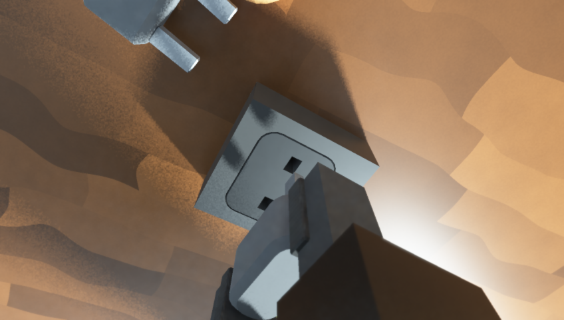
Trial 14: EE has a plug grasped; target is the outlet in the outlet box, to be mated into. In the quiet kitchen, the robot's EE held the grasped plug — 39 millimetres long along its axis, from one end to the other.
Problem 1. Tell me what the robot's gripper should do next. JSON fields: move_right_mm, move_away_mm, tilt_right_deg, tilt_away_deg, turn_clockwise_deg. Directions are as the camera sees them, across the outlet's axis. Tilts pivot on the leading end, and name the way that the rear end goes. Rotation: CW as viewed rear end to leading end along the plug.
{"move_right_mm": 0.0, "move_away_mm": -0.2, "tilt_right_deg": 0, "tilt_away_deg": 0, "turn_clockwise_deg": -2}
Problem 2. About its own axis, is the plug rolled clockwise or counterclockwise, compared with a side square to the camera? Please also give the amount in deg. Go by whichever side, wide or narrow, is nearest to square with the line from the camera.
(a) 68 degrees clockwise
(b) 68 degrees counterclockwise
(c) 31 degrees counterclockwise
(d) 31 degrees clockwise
d
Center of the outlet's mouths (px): (278, 185)
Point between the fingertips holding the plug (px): (282, 243)
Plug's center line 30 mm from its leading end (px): (277, 261)
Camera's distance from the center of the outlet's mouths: 12.9 cm
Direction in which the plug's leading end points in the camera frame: [0.00, -0.51, 0.86]
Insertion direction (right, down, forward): [0.00, -0.51, 0.86]
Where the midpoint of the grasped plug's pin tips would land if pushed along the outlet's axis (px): (278, 185)
